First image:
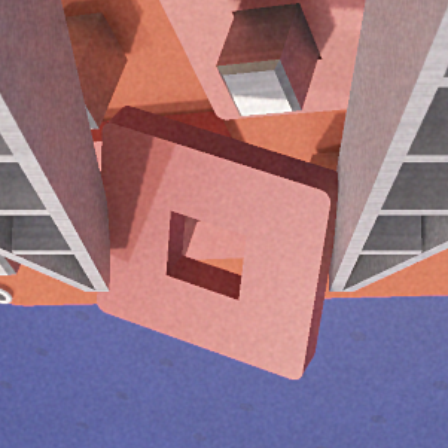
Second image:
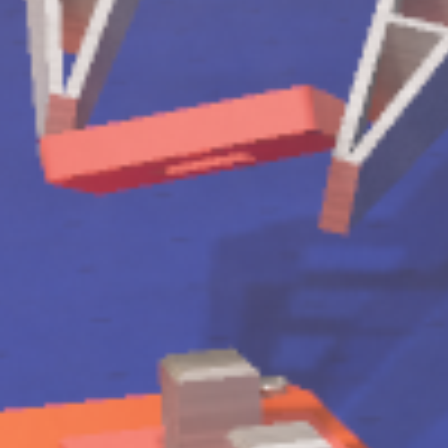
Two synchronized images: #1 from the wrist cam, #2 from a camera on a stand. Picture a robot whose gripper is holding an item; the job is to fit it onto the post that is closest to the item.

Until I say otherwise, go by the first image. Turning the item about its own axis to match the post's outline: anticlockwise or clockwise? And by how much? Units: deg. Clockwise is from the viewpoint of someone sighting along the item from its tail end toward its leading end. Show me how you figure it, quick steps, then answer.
Across its leading end, its midline runs from [116, 200] to [329, 272]
Matched to the post, that would run from [122, 235] to [327, 235]
So it's rolled about 21° clockwise
=> Anticlockwise, 21 degrees
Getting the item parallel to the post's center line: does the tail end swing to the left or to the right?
Right
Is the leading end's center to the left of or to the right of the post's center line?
Right
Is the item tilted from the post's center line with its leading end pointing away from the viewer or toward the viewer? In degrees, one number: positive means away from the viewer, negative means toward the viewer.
13
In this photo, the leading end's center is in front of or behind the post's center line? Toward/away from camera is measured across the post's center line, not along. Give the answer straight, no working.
Behind
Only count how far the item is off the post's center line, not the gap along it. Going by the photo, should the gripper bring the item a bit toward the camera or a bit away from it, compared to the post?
A bit toward the camera, 2.7 mm.
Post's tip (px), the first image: [257, 93]
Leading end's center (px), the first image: [221, 235]
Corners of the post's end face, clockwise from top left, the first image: [222, 75], [273, 70], [292, 111], [241, 115]
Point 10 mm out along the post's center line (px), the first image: [241, 141]
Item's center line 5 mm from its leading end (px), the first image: [206, 254]
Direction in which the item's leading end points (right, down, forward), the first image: [0.40, -0.58, 0.71]
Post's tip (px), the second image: [208, 359]
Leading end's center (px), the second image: [203, 164]
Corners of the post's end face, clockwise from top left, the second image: [168, 354], [233, 347], [249, 364], [183, 371]
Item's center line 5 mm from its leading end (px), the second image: [195, 123]
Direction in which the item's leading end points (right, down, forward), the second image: [0.18, 0.98, 0.01]
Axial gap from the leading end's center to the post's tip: 25.3 mm
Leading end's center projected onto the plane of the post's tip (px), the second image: [213, 365]
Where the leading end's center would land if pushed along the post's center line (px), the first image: [263, 108]
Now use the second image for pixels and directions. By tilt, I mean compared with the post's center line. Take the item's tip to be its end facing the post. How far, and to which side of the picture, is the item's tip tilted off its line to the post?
7° to the right
